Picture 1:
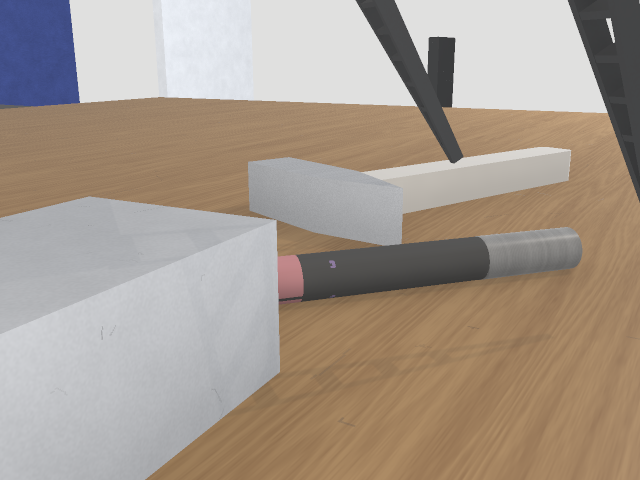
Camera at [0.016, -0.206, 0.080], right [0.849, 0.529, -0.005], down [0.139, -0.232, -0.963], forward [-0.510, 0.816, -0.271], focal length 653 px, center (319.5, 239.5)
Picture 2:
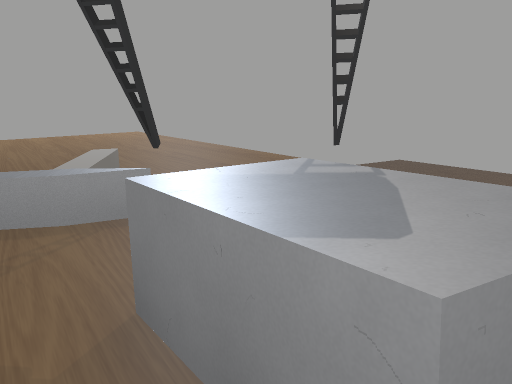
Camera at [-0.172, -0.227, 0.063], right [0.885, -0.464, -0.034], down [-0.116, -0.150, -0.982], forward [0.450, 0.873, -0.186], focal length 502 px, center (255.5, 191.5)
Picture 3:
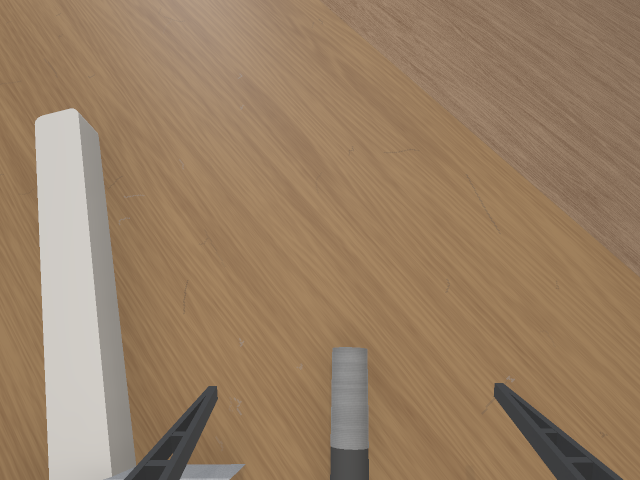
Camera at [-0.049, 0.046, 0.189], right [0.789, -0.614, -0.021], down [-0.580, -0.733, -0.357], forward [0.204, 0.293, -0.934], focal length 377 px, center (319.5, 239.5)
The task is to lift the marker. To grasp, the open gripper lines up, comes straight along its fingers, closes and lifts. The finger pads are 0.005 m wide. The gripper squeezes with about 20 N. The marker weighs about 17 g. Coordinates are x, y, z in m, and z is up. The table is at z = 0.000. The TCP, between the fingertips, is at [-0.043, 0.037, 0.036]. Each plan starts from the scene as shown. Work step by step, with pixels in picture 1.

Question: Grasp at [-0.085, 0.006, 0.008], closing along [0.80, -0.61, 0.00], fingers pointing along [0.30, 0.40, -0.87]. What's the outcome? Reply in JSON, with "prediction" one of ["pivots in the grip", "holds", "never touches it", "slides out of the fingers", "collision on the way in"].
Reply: Open fingertips: [338, 224] and [469, 304]
Their height above the table: 0.008 m
Way in: clear.
The fingers overlap it by 0.011 m from their tips.
Width at the pads: 0.015 m
Once gripped, the pads press on it head-on.
Weight: about 17 g
Center of mass: [404, 266]
The pads can hold that.
Answer: {"prediction": "holds"}

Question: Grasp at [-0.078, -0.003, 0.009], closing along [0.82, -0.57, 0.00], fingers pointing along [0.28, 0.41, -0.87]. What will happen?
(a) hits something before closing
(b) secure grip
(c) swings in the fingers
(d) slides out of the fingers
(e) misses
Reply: Open fingertips: [337, 228] and [491, 312]
Their height above the table: 0.009 m
Way in: clear.
The fingers overlap it by 0.009 m from their tips.
Width at the pads: 0.015 m
Once gripped, the pads press on it about 10° from head-on.
Weight: about 17 g
Center of mass: [404, 266]
The pads can hold that.
Answer: b

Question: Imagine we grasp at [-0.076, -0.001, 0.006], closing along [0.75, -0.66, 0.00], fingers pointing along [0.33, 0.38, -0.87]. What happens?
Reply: Open fingertips: [357, 233] and [483, 324]
Their height above the table: 0.006 m
Way in: clear.
The fingers overlap it by 0.012 m from their tips.
Width at the pads: 0.015 m
Once gripped, the pads press on it head-on.
Weight: about 17 g
Center of mass: [404, 266]
The pads can hold that.
Answer: It's held firmly, and lifts cleanly.

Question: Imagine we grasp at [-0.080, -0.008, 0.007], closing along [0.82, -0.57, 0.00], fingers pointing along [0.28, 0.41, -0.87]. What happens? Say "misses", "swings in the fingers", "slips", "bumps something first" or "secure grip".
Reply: Open fingertips: [328, 236] and [479, 324]
Their height above the table: 0.007 m
Way in: clear.
The fingers overlap it by 0.012 m from their tips.
Width at the pads: 0.016 m
Once gripped, the pads press on it about 5° from head-on.
Weight: about 17 g
Center of mass: [404, 266]
The pads can hold that.
Answer: secure grip

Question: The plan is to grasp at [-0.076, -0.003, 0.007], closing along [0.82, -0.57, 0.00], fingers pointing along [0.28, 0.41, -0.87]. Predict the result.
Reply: Open fingertips: [340, 235] and [496, 322]
Their height above the table: 0.007 m
Way in: clear.
The fingers overlap it by 0.012 m from their tips.
Width at the pads: 0.016 m
Once gripped, the pads press on it about 5° from head-on.
Weight: about 17 g
Center of mass: [404, 266]
The pads can hold that.
Answer: It's held firmly, and lifts cleanly.
